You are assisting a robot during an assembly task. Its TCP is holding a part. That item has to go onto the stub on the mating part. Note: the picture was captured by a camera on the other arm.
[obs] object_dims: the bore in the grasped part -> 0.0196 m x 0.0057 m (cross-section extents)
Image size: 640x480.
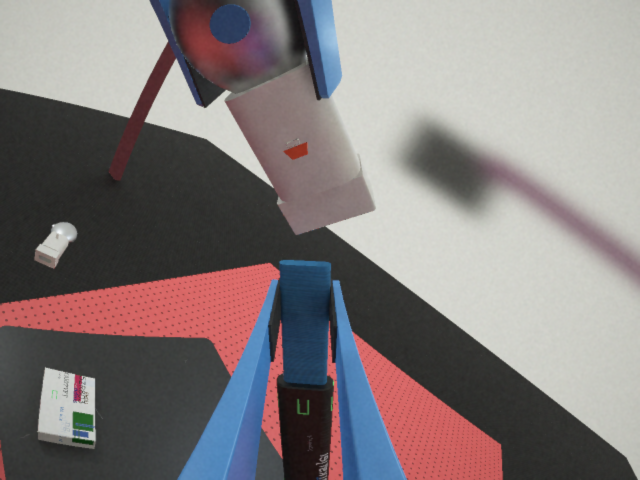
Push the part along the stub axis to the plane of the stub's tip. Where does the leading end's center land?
(333, 257)

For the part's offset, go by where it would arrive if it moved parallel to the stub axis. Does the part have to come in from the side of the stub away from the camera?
Yes

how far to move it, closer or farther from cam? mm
closer, 6.2 mm

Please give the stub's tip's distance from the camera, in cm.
12.6 cm

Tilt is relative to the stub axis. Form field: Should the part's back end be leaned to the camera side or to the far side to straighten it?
The back end should be leaned 23° to the far side.

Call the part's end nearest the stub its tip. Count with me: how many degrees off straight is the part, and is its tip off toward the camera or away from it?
23 degrees, away from the camera.

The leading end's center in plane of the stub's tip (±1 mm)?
no

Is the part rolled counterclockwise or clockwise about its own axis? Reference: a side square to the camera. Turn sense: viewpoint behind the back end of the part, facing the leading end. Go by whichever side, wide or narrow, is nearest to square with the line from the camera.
clockwise

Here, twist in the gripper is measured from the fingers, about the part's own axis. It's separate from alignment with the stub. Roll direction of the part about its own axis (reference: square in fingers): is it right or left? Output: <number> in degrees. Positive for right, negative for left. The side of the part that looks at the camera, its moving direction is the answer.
20

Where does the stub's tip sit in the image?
(305, 263)

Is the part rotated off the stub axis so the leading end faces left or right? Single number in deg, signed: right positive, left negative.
24

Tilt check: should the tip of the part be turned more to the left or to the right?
left

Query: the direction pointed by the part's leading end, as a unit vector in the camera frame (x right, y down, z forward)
[0.39, 0.71, 0.59]

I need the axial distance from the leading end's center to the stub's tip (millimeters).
18.6

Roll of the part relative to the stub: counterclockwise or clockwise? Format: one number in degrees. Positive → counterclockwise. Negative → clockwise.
-1
